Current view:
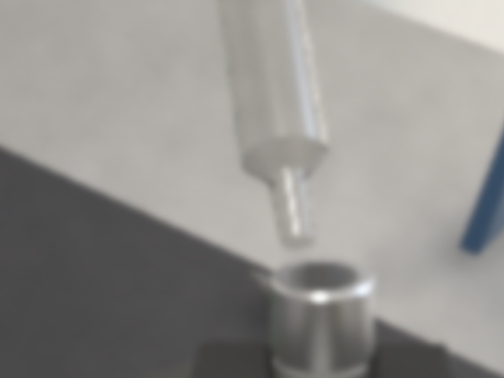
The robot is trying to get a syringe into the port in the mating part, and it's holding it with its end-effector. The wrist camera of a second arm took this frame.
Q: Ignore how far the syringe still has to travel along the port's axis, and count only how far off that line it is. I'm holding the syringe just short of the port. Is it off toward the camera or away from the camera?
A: It's off away from the camera.
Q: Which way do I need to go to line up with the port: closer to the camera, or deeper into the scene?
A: Closer to the camera.
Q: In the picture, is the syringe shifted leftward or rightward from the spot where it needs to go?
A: It's shifted leftward.
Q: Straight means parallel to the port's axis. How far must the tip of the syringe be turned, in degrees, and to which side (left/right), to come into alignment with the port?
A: 8.5 degrees, left
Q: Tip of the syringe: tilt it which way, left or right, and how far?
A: 8.5° to the left
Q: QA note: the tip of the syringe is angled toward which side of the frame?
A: Right
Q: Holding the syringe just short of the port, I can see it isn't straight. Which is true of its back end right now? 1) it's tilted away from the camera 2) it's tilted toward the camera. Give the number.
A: 1
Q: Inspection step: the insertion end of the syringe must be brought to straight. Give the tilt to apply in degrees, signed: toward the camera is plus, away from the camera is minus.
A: -45.3°
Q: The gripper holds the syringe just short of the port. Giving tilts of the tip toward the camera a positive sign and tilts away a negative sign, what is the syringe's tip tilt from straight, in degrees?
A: +45.3°
